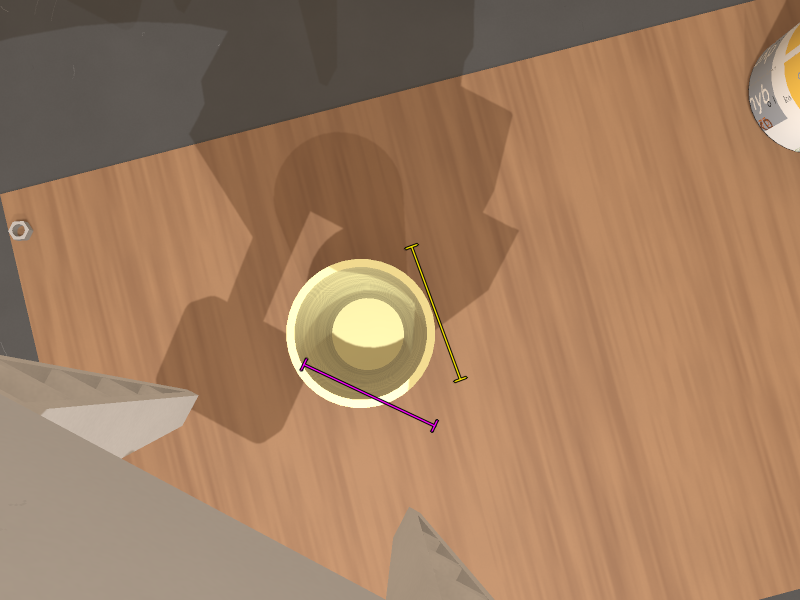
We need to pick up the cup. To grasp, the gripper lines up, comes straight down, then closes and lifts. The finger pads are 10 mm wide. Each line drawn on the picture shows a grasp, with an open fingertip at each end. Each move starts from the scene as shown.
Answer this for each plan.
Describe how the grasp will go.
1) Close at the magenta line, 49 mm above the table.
A finger hits the cup on the way in.
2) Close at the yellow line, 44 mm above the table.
A finger catches its edge, and pushes it aside.
